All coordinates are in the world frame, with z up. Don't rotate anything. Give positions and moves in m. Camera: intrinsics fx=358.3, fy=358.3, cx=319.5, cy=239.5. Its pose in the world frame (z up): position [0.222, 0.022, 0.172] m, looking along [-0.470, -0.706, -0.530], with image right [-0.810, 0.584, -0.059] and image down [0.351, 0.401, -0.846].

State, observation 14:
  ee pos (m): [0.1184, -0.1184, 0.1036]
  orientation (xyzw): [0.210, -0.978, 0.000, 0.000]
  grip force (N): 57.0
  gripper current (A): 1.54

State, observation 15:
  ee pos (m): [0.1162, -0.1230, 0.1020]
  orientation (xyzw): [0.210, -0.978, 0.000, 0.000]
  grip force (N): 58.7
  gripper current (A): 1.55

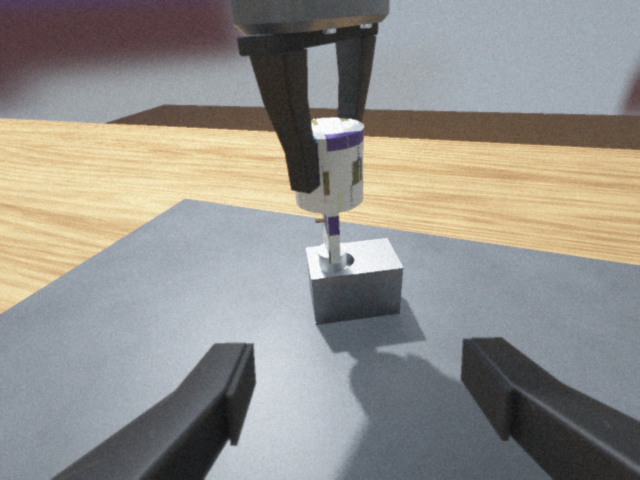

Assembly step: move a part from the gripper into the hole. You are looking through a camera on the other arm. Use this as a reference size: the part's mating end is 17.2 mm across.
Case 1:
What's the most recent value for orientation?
[0.210, -0.978, 0.000, 0.000]
